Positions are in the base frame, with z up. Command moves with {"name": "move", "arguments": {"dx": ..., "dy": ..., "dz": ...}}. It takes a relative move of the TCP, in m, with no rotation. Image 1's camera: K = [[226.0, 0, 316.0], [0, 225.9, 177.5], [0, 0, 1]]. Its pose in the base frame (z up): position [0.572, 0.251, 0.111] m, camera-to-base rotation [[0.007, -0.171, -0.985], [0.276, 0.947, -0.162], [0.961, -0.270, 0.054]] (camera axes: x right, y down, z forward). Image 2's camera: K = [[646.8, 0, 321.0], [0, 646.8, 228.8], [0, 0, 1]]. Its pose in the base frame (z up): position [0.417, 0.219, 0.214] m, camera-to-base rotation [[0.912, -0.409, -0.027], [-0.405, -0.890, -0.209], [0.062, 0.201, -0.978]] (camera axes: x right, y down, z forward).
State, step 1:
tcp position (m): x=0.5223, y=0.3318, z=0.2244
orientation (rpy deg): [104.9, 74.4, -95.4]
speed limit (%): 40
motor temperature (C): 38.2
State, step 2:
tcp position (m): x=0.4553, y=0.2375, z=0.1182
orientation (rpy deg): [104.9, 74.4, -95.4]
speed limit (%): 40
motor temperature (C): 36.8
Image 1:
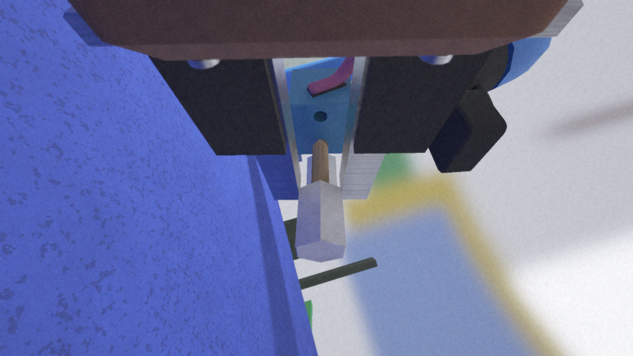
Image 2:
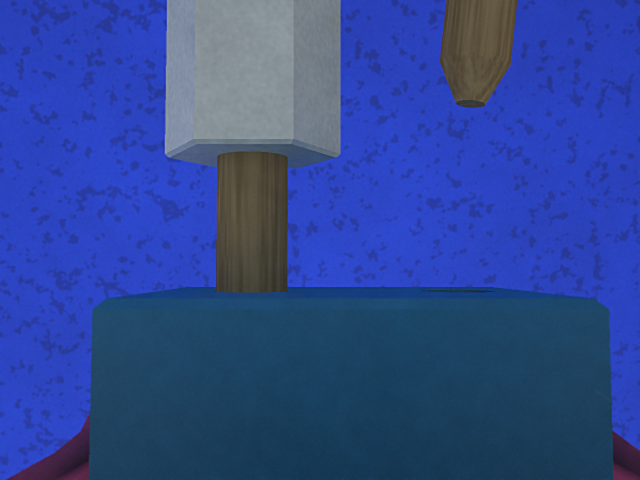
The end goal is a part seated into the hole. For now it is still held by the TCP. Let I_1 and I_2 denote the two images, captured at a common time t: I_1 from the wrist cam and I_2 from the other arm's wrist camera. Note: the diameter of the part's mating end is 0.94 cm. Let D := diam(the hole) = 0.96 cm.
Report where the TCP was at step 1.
x=0.5223, y=0.3318, z=0.2244
